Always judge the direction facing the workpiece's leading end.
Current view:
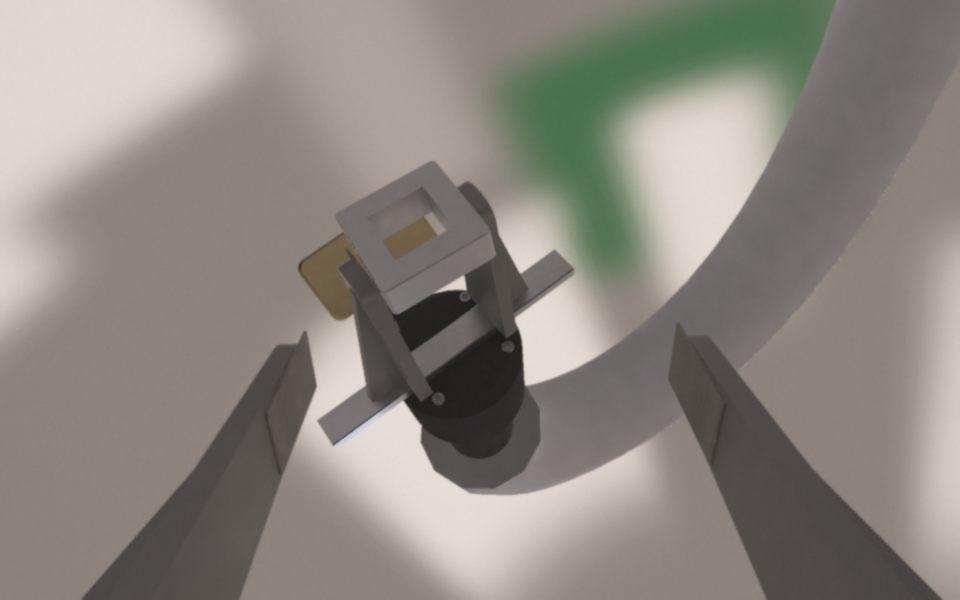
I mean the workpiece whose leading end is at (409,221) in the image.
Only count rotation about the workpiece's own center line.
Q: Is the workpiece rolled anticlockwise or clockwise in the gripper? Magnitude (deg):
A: 6° clockwise
